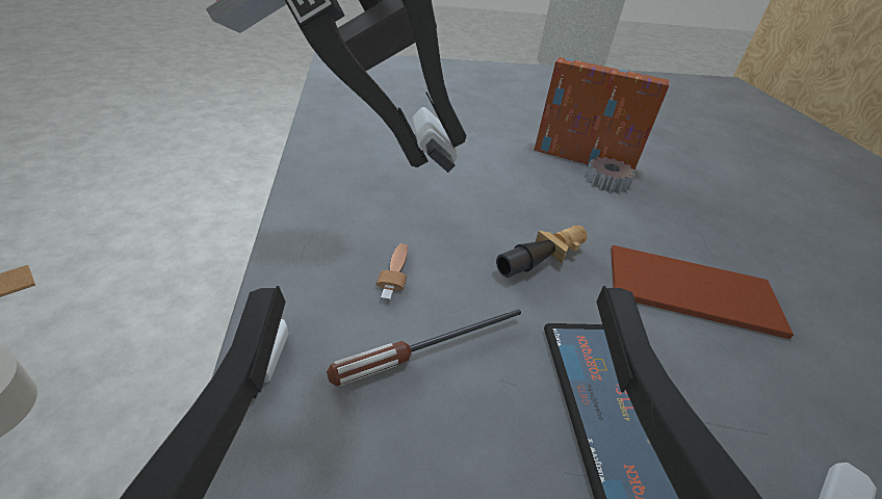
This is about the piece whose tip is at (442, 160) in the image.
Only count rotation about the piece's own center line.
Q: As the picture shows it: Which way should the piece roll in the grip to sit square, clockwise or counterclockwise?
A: Clockwise
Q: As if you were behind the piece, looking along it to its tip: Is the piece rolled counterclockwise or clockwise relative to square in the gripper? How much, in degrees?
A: Clockwise, 18.9 degrees
